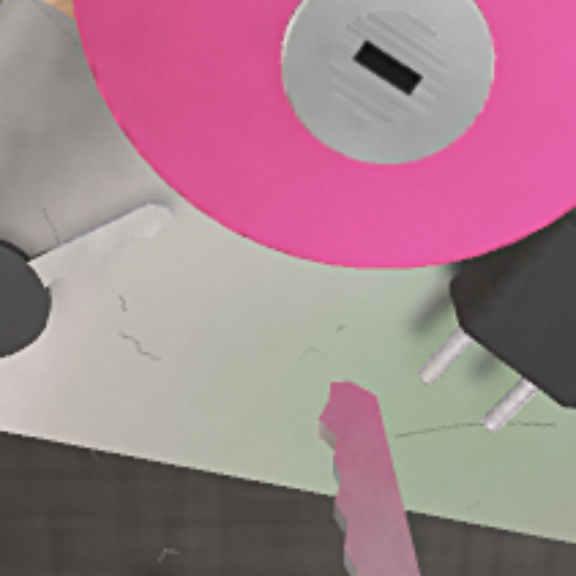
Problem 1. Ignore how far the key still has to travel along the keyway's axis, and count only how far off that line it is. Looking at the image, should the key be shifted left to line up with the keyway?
No
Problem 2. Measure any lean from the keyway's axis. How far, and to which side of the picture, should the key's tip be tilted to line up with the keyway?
8° to the right
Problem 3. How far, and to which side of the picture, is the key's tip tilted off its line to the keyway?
8° to the left
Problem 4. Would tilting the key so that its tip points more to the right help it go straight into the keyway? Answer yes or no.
yes
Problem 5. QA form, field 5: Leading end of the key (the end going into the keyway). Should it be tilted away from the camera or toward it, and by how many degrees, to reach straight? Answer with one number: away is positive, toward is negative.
5°
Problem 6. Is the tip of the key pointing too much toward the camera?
Yes
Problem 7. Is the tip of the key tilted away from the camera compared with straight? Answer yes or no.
no
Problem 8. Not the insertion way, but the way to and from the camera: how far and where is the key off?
31.2 mm too far from the camera
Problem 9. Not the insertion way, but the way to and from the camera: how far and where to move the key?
31.2 mm closer to the camera
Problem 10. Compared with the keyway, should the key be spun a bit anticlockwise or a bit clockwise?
clockwise
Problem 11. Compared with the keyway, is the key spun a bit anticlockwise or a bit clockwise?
anticlockwise
